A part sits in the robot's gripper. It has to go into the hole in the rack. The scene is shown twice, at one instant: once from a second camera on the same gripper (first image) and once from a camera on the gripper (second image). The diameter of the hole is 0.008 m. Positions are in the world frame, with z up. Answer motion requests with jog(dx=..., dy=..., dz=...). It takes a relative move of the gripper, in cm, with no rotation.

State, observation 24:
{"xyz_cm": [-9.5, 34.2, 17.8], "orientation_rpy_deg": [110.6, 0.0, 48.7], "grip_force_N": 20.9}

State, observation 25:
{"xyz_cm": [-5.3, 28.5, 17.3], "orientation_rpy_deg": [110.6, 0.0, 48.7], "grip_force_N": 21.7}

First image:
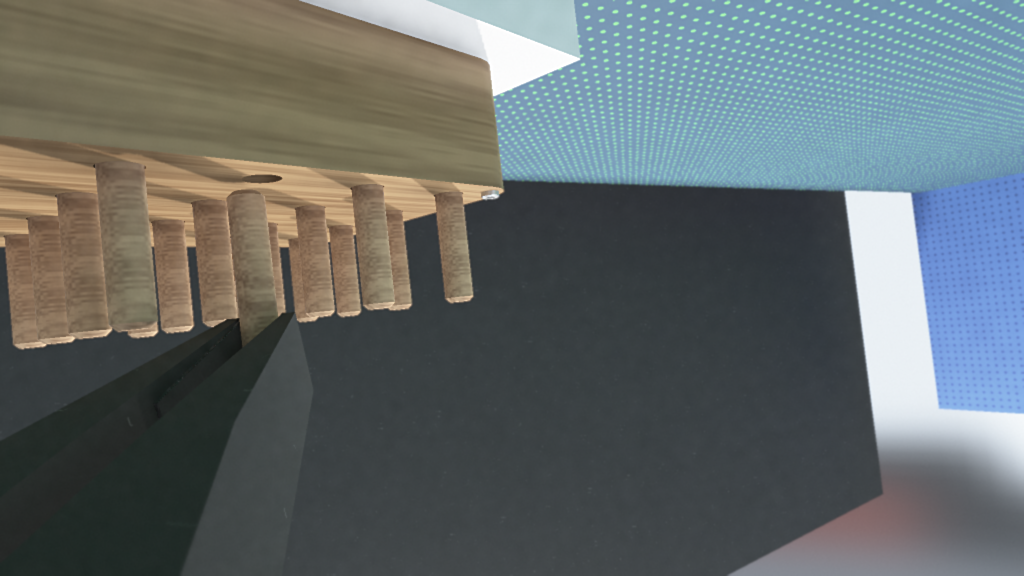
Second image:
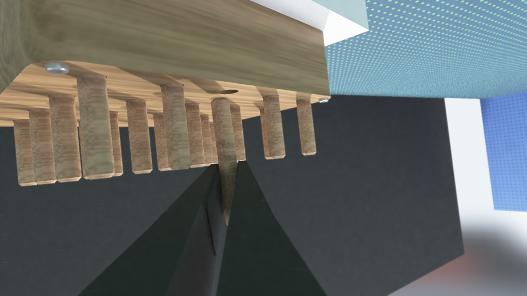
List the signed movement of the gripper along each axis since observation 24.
[4.2, -5.7, -0.5]

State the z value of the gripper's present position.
17.3

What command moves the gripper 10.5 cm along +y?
jog(dx=0.0, dy=10.5, dz=0.0)
